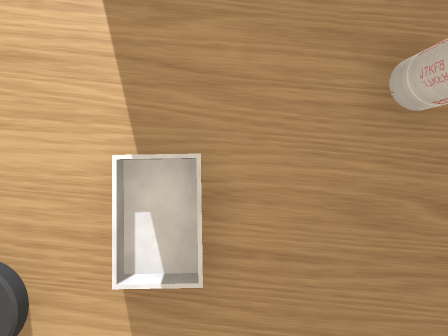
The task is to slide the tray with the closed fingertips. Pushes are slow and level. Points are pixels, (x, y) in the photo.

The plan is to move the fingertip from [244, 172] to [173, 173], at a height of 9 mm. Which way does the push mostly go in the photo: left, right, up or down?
left

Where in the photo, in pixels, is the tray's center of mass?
[159, 217]

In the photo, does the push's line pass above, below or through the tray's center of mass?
Above it

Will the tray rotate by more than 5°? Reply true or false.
true
